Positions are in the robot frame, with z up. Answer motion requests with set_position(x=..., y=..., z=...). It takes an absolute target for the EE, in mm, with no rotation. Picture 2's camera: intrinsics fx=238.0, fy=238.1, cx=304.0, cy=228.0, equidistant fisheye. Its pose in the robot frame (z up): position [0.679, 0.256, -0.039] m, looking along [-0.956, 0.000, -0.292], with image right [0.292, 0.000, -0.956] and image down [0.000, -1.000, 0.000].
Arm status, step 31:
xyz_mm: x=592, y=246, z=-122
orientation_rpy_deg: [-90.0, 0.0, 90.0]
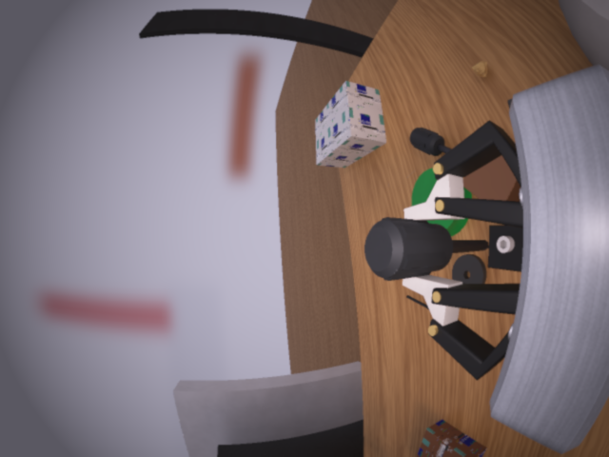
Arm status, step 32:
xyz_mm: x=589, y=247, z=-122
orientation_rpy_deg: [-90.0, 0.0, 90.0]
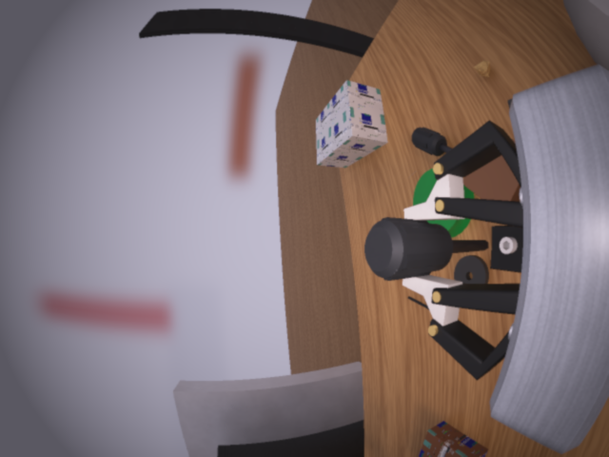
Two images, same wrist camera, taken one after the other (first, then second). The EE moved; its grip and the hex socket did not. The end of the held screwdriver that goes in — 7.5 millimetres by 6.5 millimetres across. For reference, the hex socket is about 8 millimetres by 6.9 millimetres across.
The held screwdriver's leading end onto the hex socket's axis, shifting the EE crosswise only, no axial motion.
set_position(x=589, y=245, z=-122)
